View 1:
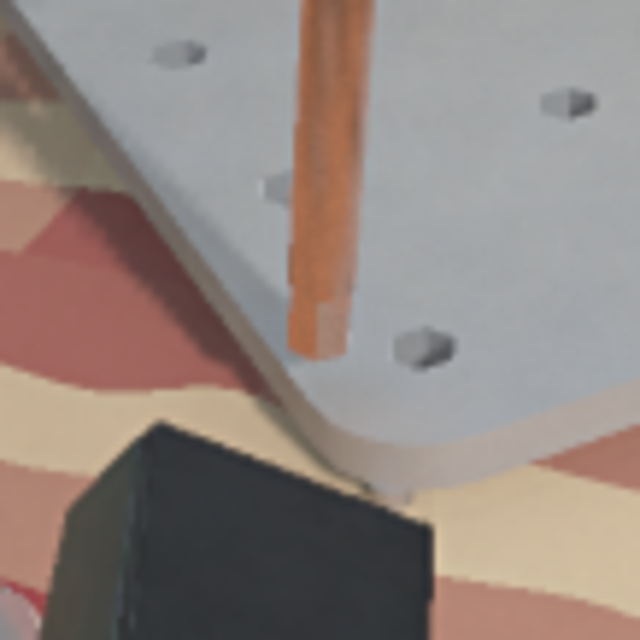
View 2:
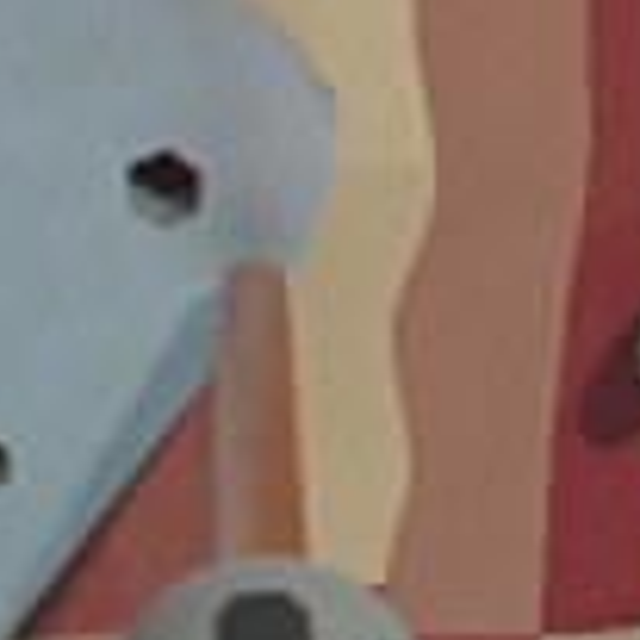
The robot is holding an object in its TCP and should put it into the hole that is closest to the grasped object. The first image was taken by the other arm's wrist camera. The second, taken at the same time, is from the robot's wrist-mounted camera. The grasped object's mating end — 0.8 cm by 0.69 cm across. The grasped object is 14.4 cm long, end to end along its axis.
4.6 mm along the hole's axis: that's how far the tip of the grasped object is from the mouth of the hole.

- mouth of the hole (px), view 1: (422, 348)
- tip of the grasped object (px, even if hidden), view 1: (318, 343)
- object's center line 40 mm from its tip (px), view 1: (334, 71)
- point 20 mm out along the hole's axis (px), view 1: (412, 211)
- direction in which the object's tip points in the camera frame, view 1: [-0.10, 0.80, 0.60]
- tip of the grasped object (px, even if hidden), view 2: (252, 290)
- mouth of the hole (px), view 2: (164, 190)
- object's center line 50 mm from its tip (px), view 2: (260, 517)
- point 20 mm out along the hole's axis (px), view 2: (157, 294)
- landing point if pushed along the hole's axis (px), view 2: (252, 267)
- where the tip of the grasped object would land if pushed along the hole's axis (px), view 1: (321, 373)
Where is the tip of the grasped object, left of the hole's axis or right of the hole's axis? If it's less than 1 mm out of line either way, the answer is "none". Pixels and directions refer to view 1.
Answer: left
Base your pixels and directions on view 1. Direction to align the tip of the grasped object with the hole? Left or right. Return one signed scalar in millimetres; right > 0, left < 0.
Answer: 12.2
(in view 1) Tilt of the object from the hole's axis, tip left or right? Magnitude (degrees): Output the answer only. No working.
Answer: left, 7°
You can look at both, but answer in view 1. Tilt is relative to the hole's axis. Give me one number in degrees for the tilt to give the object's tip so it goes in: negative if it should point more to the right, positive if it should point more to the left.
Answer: -7°
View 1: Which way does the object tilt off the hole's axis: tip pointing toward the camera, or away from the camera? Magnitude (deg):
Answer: away, 6°
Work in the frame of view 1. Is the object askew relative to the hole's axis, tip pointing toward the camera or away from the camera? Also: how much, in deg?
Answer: away, 6°
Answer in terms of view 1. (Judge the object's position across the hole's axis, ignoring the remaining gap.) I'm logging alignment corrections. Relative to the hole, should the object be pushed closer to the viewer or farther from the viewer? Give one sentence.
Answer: It should be pushed farther from the viewer.
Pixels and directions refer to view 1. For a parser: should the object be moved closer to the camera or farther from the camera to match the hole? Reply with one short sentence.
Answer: It should be moved farther from the camera.
